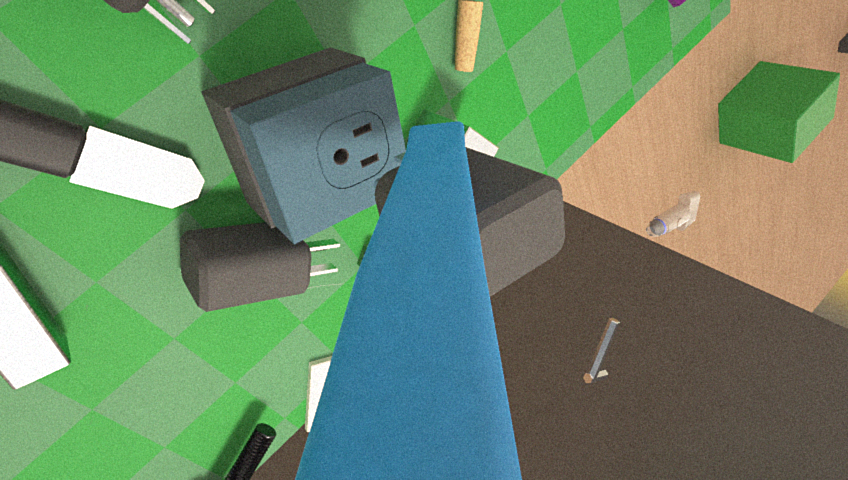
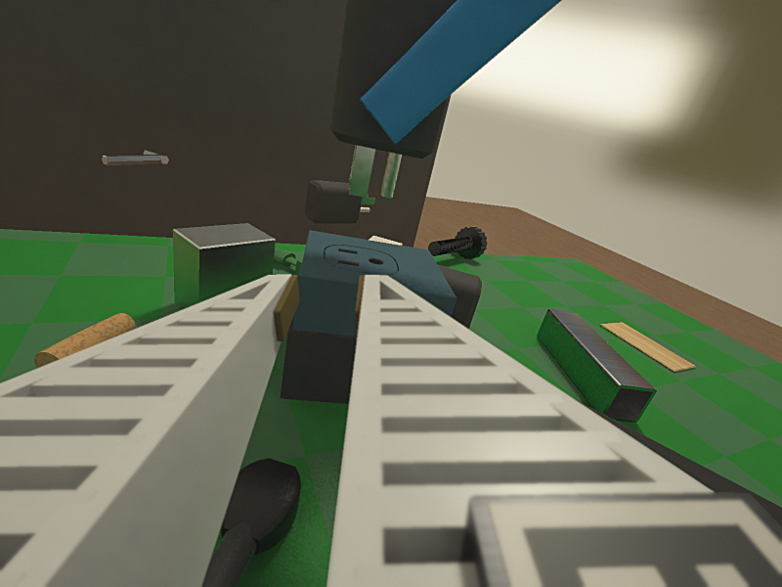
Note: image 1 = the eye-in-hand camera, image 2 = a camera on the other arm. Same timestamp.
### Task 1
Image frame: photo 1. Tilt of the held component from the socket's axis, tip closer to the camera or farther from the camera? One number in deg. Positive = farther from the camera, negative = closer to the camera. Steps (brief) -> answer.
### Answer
If it were straight, the held component would be seen about 38° from end-on
It's seen about 36° from end-on
Its back end leans 38 - 36 = 2° closer to the camera, so its tip points farther from the camera
Final answer: 2
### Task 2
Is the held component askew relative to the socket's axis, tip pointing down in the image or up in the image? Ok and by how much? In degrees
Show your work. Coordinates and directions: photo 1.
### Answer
Tip at [393, 177]
50 mm back along its center line: [487, 224]
If it were straight, that would be at [488, 233]
The difference has a component of 7.1 px up in the image
At about 3.61 px/mm, that's 7.1 / 3.61 = 2.0 mm
Its back end leans asin(2.0 / 50) = 2° that way, so its tip points down in the image
Final answer: Down, 2°
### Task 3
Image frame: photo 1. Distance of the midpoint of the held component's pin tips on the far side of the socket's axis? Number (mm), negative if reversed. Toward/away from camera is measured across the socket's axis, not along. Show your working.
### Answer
Photo 1: tip at [393, 177], socket at [354, 150]
Photo 2: tip at [370, 193], socket at [361, 258]
Let g be the gap along the axis, d the offset away from photo 1's camera, and s the offset downward in photo 1
s ≈ 1.4 mm
In photo 1 it looks 15.8 mm out along the axis: 0.54 g + 0.84 d - 0.01 s = 15.8
In photo 2 it looks 24.3 mm out along the axis: 0.94 g + 0.24 d + 0.26 s = 24.3
Solving: g = 24.7 mm, d = 2.9 mm
Final answer: 2.9
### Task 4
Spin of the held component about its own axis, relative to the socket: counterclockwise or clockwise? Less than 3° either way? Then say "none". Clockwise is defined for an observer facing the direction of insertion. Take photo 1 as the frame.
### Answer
none
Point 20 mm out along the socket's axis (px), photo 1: [382, 166]
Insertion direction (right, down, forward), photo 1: [-0.57, -0.40, 0.72]
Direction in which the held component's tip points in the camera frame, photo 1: [-0.57, -0.35, 0.75]
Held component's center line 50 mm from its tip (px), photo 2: [401, 37]
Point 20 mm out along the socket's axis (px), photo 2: [370, 209]
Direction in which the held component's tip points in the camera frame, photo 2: [-0.21, 0.86, 0.47]
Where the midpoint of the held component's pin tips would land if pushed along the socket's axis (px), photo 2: [359, 255]
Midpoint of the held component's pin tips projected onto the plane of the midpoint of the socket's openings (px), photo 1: [358, 157]
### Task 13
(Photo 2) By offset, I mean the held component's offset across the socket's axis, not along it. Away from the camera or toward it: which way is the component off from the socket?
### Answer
away
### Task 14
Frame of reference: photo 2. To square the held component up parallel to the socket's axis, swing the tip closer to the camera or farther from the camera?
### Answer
Closer
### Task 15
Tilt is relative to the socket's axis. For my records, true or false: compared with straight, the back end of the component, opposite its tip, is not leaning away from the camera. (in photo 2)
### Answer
True
